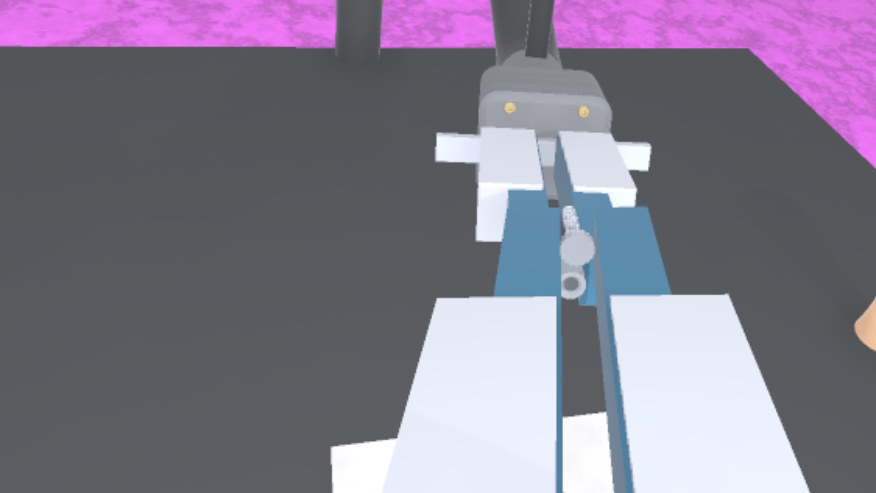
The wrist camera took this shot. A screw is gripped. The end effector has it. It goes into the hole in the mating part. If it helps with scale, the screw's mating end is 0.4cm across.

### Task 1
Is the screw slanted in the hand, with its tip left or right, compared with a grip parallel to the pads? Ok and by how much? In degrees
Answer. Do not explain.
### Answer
4° left
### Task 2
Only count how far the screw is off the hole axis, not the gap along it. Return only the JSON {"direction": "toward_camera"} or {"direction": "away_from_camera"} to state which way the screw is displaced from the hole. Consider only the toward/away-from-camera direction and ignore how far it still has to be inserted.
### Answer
{"direction": "toward_camera"}
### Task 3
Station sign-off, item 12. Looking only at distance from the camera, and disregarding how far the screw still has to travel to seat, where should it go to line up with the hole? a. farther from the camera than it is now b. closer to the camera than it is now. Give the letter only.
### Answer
a
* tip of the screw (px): (568, 211)
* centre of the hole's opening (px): (571, 285)
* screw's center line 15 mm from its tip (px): (573, 233)
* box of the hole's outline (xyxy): [563, 278, 578, 292]
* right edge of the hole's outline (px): (578, 283)
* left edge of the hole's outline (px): (563, 287)
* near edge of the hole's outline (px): (569, 278)
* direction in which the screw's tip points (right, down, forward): [-0.10, -0.36, 0.93]
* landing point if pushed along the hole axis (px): (568, 210)
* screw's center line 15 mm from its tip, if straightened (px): (573, 233)
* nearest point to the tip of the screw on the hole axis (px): (571, 286)
